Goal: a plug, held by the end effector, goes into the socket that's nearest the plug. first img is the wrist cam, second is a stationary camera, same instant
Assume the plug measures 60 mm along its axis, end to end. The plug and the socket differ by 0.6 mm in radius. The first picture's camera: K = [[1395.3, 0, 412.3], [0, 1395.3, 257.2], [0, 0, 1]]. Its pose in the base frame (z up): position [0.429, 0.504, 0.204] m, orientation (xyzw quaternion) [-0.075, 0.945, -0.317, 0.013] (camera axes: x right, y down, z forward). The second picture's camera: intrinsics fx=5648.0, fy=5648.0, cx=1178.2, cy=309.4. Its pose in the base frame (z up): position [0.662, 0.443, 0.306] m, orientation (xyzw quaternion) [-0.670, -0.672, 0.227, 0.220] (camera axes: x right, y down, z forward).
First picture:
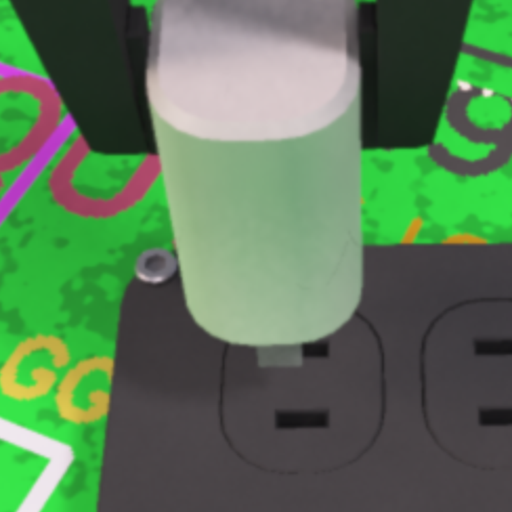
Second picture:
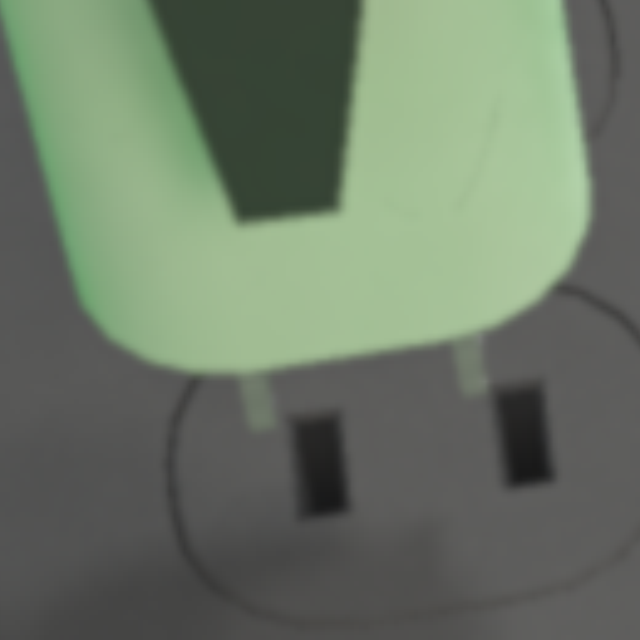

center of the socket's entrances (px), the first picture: (302, 382)
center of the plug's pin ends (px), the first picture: (281, 327)
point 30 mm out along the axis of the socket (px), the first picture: (294, 267)
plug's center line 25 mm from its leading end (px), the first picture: (271, 222)
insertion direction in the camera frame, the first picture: [-0.02, 0.60, 0.80]
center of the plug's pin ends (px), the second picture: (364, 374)
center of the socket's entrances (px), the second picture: (420, 448)
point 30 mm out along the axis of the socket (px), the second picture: (360, 148)
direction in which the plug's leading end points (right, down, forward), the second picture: [0.01, 0.60, 0.80]
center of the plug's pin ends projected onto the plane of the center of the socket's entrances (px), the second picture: (389, 490)
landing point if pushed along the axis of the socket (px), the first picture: (285, 371)
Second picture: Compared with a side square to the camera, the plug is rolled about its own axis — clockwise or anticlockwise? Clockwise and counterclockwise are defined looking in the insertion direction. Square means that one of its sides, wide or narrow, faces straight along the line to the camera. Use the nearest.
clockwise
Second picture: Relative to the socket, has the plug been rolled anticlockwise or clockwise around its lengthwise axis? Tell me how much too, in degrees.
1° anticlockwise
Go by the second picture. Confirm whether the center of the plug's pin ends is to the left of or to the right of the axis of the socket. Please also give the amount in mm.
2 mm left
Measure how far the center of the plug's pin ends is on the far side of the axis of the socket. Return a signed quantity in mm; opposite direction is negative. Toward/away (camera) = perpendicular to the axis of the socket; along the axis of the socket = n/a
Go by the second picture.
-3
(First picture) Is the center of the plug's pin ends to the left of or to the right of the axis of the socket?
left
